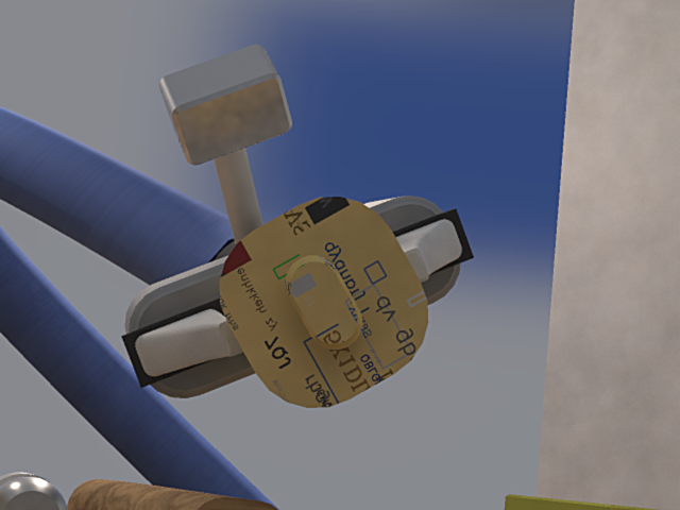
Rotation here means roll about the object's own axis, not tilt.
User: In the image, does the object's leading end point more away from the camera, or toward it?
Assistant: toward
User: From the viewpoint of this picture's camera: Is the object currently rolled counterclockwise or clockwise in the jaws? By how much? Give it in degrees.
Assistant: counterclockwise, 8 degrees
